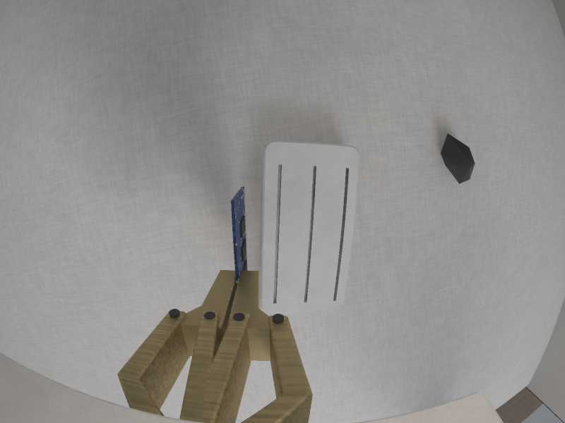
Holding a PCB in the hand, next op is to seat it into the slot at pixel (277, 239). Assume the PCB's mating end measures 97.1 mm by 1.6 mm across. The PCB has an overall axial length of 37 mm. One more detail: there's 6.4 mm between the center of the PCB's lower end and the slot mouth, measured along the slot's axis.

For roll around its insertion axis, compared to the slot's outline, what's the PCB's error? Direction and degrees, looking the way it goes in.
Counterclockwise 2°

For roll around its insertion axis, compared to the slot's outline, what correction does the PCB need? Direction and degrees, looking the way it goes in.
Clockwise 2°

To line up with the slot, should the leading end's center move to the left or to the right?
right

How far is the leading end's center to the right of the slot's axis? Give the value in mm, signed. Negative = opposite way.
-22.0

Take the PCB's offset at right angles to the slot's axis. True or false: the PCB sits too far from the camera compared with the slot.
True

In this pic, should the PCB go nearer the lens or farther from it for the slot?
Nearer

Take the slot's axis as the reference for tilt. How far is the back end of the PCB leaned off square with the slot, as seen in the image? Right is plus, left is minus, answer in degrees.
-6°
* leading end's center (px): (246, 261)
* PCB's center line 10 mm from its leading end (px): (244, 268)
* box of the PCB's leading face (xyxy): [241, 190, 250, 317]
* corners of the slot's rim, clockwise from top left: (278, 167), (281, 167), (276, 301), (273, 301)
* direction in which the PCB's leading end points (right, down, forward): [0.00, -0.27, 0.96]
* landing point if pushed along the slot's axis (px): (246, 257)
